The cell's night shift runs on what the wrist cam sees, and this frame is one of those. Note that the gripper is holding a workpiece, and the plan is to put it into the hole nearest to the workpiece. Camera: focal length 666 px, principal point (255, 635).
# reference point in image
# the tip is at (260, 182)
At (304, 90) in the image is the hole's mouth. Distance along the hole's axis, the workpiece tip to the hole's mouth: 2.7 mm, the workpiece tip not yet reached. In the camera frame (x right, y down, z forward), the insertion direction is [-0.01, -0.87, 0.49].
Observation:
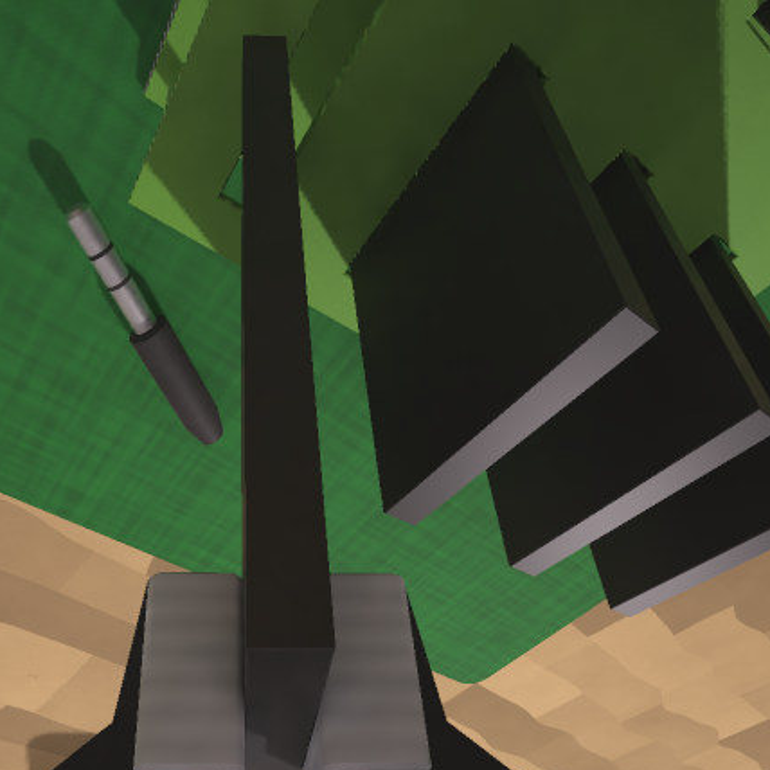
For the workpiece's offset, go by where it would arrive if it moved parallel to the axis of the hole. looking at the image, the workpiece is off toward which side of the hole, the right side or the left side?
the left side

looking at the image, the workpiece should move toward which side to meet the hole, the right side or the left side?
the right side

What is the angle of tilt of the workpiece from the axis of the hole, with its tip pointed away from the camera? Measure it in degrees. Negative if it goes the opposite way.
0

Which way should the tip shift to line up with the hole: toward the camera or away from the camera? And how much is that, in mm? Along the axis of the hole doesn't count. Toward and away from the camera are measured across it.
10.8 mm toward

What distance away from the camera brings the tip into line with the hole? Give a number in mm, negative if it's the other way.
-10.8

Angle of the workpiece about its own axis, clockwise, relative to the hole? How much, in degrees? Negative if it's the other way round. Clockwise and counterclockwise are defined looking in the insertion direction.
-29

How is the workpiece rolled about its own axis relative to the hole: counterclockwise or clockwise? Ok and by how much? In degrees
29° counterclockwise

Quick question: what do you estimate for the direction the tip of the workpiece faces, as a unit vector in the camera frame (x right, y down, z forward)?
[-0.01, -0.87, 0.49]

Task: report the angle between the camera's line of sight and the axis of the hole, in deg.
22

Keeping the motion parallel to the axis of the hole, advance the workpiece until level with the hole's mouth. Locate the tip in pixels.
(259, 174)

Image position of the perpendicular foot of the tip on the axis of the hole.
(305, 98)
